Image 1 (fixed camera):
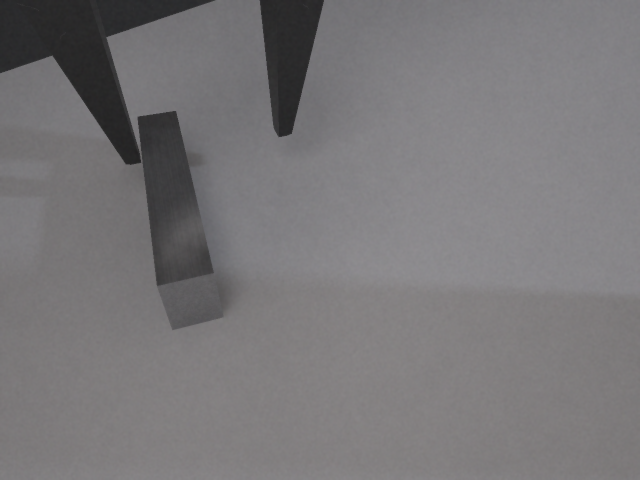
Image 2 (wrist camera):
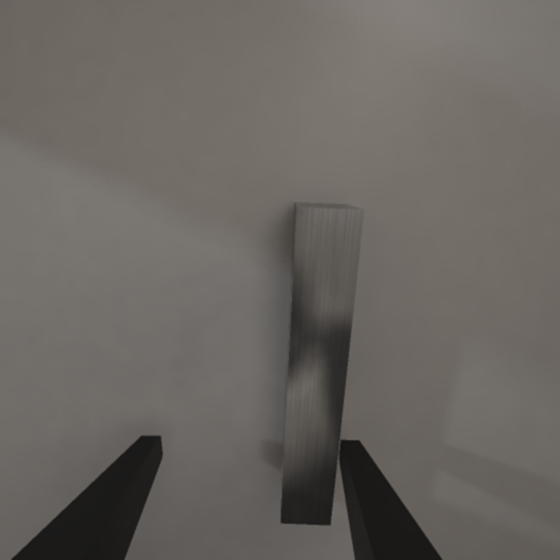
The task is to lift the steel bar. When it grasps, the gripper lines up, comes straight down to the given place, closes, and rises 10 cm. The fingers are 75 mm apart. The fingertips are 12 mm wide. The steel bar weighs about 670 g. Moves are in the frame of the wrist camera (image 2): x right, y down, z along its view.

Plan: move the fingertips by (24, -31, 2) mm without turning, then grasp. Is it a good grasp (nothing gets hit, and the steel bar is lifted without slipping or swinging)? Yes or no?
Yes

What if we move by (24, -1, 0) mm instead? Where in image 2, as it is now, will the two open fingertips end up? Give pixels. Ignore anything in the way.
(220, 443) and (398, 447)

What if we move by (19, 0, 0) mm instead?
(205, 445) and (383, 449)

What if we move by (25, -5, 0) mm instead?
(222, 432) and (400, 436)
